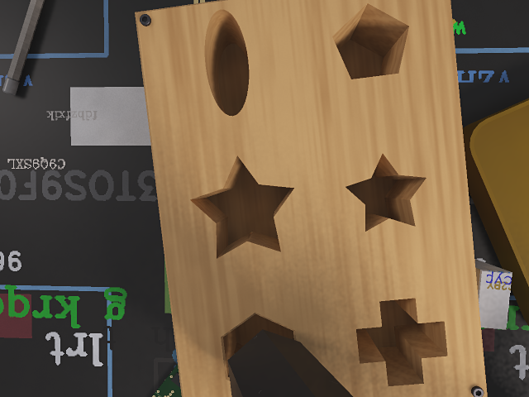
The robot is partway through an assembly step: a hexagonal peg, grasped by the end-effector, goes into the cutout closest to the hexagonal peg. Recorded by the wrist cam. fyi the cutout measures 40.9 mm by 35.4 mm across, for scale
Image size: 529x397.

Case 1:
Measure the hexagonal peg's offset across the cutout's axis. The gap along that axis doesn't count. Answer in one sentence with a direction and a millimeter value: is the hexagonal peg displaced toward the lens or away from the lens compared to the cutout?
It is displaced 1.5 mm away from the lens.
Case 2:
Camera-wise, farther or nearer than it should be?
Farther
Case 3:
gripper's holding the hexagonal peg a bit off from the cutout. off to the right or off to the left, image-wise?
to the right
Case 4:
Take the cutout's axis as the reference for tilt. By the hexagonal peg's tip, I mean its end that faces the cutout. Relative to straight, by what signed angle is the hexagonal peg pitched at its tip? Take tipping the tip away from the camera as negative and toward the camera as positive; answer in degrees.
-3°
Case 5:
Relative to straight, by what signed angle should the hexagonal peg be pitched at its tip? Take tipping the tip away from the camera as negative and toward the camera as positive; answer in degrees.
+3°
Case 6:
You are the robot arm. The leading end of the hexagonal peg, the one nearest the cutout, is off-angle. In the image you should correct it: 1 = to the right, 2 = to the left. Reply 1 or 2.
1
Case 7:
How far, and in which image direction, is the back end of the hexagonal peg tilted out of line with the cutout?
19° to the right
